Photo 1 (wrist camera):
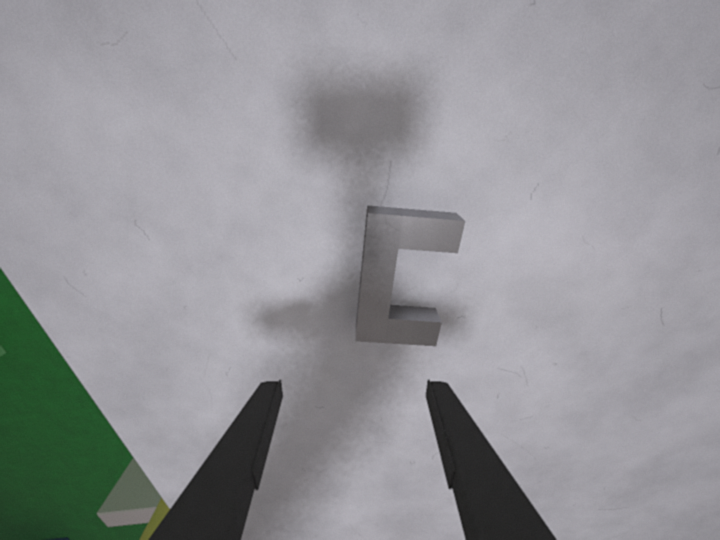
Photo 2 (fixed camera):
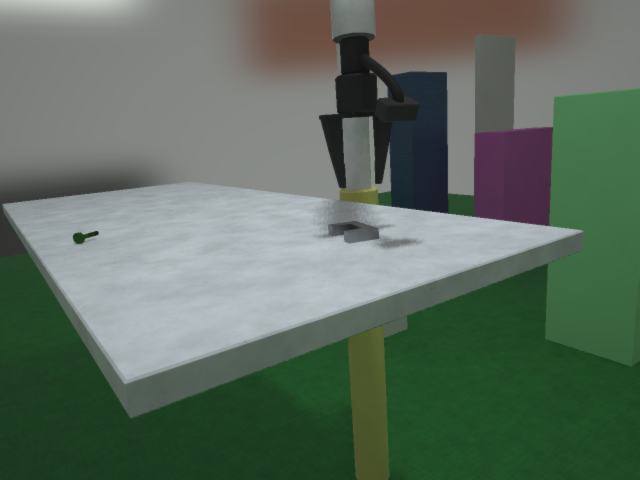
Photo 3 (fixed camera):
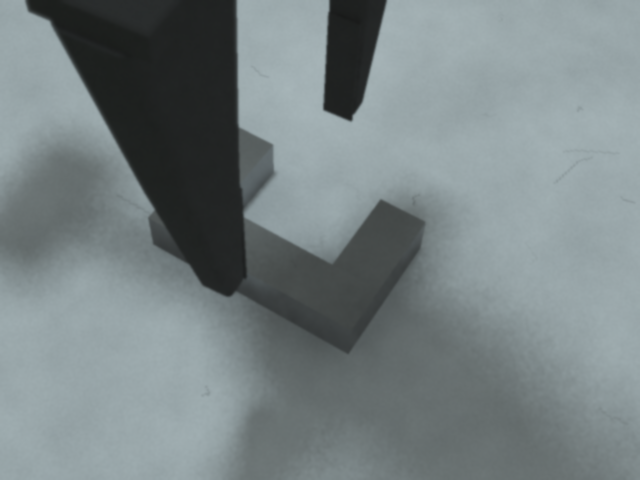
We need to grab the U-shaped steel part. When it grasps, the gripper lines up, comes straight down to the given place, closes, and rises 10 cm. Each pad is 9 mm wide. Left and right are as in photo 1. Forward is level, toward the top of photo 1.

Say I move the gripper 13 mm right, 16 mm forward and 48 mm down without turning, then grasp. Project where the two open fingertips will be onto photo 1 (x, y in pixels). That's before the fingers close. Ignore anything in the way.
[324, 291] and [435, 292]

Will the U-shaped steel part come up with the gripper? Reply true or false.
false
